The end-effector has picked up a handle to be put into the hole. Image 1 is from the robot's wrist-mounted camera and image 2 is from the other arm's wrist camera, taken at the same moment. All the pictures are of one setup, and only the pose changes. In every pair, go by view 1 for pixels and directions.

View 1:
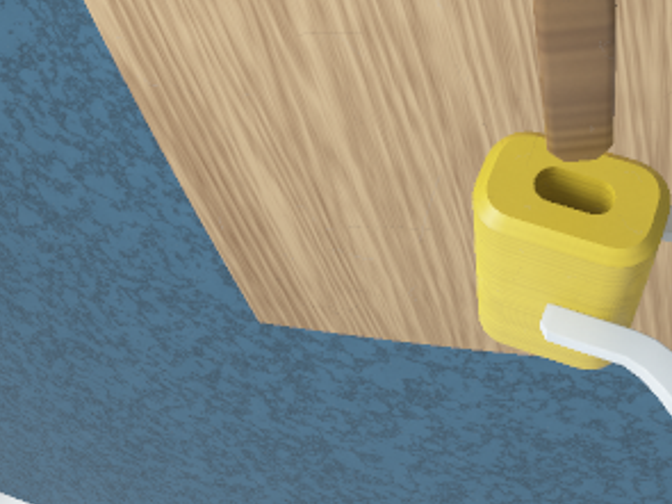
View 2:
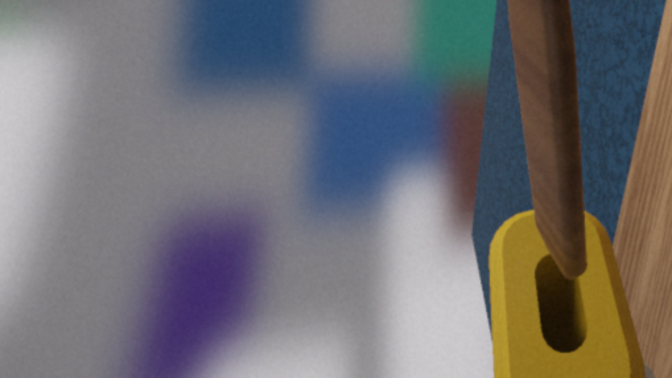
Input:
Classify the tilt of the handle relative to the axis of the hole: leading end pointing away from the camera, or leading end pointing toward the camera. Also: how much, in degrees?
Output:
Away, 2°
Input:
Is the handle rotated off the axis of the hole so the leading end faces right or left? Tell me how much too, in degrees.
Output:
Right, 5°
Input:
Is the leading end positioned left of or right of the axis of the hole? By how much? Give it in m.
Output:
Right, 0.0002 m
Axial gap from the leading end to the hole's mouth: 0.0116 m

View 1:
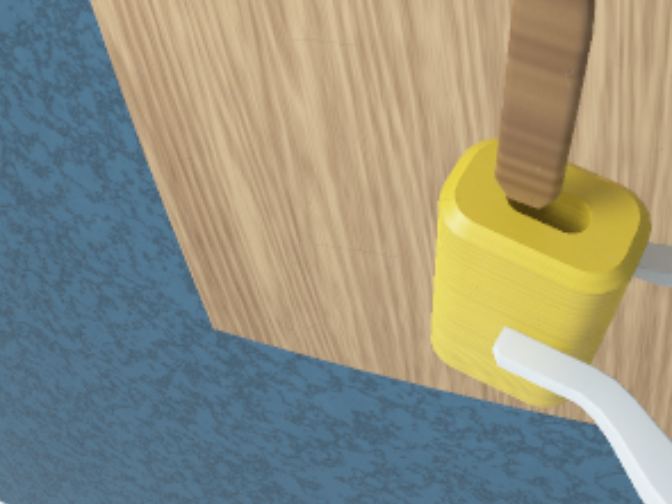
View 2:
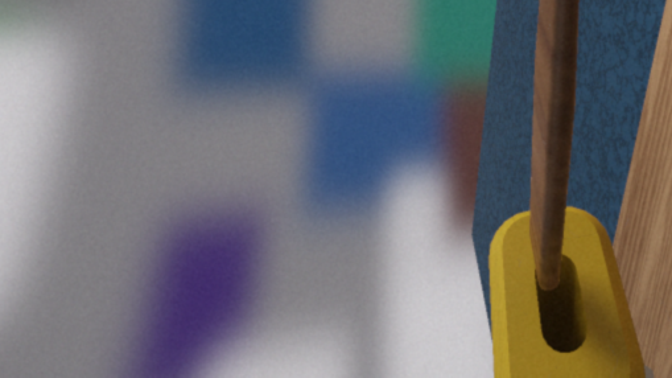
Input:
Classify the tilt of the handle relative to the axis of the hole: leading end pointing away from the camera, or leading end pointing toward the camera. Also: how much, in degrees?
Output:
Toward, 3°
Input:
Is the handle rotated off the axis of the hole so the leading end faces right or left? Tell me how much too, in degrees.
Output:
Right, 2°
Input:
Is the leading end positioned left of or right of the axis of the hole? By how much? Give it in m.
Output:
Left, 0.0040 m
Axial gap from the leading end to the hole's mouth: 0.0025 m

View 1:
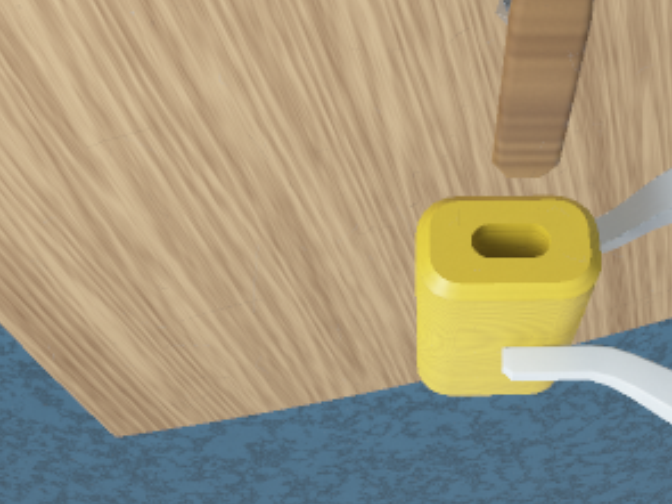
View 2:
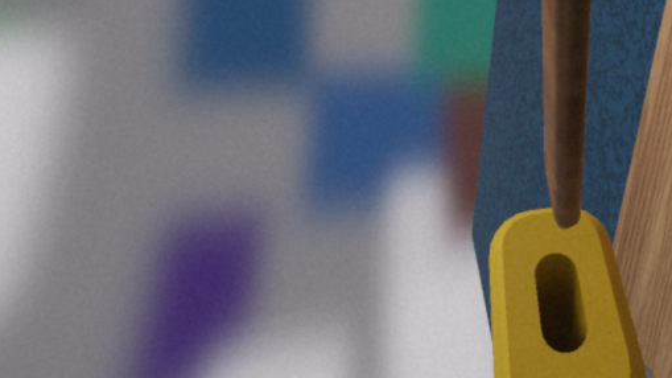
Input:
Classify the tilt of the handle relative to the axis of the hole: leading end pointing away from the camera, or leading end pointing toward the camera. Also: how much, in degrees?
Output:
0°
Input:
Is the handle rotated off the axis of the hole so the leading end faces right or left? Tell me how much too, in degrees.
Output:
0°
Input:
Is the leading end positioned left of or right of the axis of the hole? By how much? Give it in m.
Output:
0.0000 m
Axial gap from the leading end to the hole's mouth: 0.0242 m

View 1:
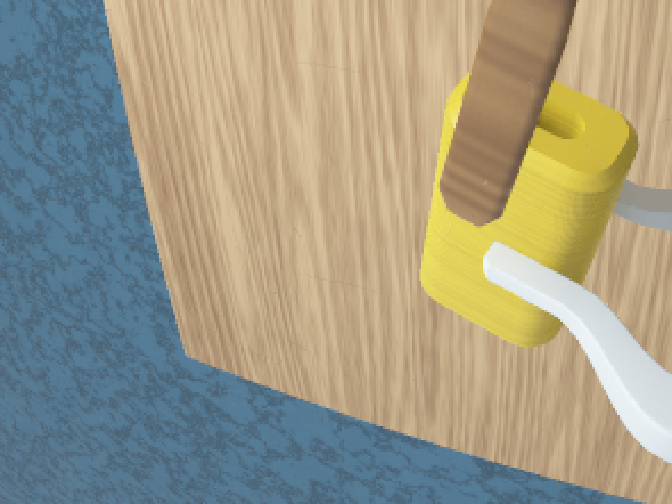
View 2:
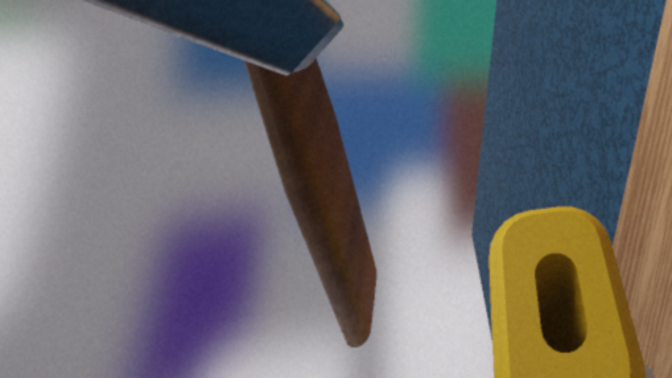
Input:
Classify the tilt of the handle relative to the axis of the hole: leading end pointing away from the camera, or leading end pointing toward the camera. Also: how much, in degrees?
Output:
Toward, 3°
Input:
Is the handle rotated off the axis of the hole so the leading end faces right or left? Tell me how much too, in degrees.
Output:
Left, 4°
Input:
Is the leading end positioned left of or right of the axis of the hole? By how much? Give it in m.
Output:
Left, 0.0092 m
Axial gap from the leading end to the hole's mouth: 0.0031 m
